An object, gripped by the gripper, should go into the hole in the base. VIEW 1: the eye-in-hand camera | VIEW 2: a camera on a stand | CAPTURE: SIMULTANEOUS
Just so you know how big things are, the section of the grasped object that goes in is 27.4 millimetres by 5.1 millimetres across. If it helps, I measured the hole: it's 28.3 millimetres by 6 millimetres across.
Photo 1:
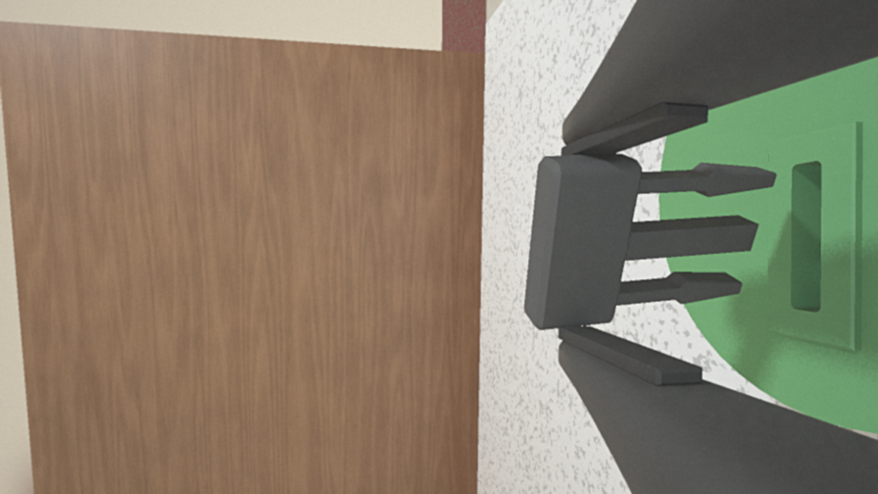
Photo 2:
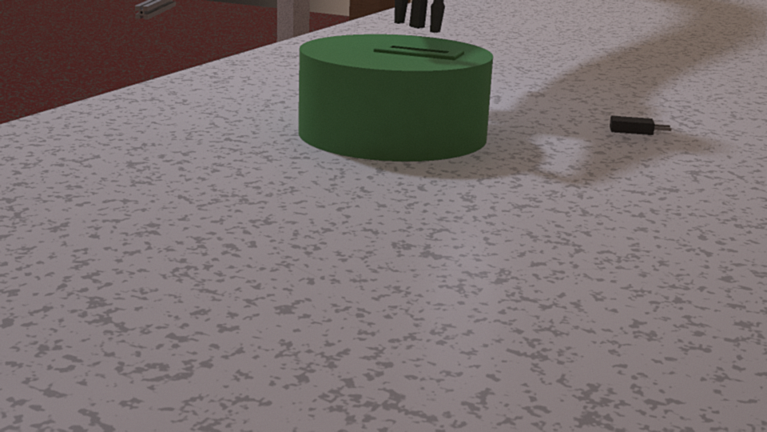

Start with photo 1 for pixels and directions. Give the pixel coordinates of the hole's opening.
[805, 236]
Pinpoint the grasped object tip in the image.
[746, 232]
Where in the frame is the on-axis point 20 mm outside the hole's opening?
[713, 237]
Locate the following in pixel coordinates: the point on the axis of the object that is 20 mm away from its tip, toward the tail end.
[653, 239]
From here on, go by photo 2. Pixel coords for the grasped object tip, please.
[416, 27]
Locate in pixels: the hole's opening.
[419, 49]
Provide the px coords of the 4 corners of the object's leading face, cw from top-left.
[393, 22], [400, 22], [440, 32], [433, 33]
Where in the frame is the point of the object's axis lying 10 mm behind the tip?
[419, 5]
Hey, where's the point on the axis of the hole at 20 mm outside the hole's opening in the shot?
[421, 6]
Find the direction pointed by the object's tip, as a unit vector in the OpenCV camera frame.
[-0.09, 0.93, 0.35]
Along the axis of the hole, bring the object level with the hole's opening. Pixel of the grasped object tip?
[415, 50]
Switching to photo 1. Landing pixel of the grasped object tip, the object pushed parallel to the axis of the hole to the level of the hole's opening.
[793, 232]
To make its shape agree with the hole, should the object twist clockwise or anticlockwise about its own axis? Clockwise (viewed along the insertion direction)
Anticlockwise
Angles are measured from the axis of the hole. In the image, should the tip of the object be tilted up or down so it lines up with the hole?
down
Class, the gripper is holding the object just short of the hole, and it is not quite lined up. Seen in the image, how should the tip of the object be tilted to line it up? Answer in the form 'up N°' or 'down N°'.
down 3.4°
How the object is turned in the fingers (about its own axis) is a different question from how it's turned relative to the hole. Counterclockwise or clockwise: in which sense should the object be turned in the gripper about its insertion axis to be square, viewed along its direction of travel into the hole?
Counterclockwise
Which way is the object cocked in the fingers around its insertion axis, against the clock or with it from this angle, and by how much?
With the clock, 22.9°
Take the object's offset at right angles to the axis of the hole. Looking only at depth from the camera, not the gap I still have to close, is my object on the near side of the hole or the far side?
It's on the far side.
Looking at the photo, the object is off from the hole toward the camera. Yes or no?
No
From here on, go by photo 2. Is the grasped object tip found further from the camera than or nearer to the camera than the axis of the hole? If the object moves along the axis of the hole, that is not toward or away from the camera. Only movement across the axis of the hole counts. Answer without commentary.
Nearer
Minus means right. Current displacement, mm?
1.6 mm
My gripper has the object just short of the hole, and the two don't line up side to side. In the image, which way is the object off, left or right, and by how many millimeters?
Left, 1.6 mm
